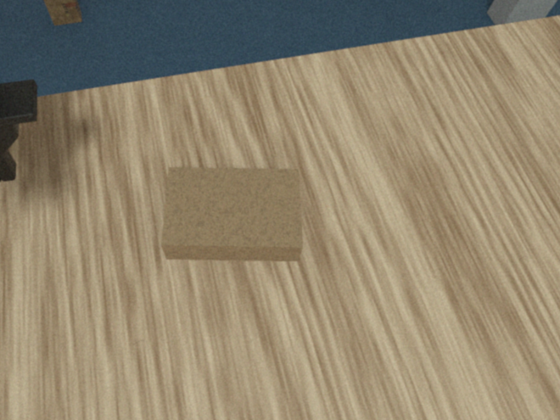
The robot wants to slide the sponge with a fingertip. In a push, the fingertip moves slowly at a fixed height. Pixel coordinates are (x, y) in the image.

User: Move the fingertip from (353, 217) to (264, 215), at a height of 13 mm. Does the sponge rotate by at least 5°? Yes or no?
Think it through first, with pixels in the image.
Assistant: In the image, it goes mostly left.
The center of mass is at (232, 214).
The push's line passes through the center of mass.
Pushing left, through the center of mass, slides it with almost no turn.
Answer: No
